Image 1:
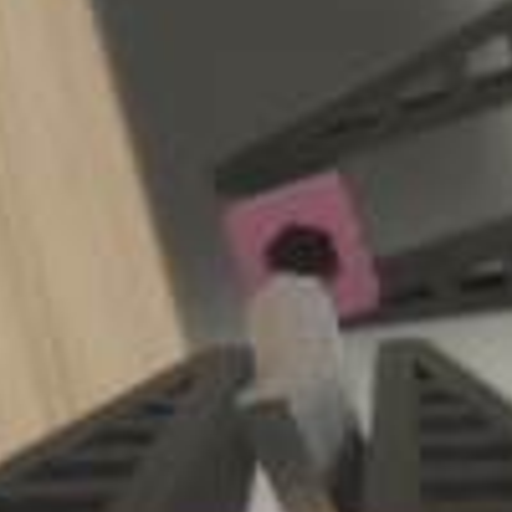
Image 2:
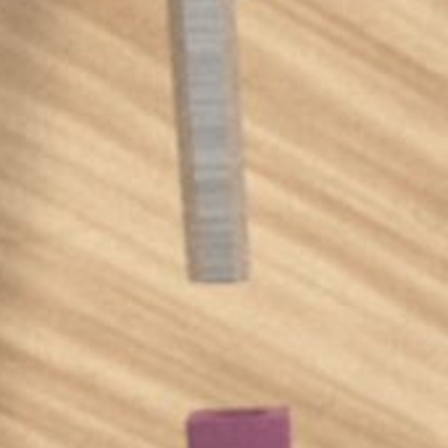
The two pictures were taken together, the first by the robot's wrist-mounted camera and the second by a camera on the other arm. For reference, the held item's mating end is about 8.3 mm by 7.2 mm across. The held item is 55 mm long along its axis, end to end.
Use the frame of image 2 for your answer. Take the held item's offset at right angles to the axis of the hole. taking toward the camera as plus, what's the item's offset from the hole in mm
-1.3 mm
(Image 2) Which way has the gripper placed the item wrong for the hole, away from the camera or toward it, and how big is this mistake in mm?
Away from the camera, 1.3 mm.
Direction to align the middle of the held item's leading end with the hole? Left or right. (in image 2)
right
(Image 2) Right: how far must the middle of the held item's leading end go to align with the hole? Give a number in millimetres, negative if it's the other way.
1.6
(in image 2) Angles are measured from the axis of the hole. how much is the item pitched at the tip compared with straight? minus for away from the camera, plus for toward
-2.9°
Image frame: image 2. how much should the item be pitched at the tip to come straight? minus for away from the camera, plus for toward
+2.9°
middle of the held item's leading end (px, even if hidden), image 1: (291, 311)
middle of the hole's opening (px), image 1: (301, 261)
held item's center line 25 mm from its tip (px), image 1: (298, 363)
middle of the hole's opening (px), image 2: (239, 413)
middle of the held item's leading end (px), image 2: (219, 282)
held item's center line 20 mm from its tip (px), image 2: (208, 114)
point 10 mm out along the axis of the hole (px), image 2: (234, 337)
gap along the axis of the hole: 17.1 mm
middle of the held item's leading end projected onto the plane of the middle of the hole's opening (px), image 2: (227, 412)
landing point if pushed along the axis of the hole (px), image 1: (296, 280)
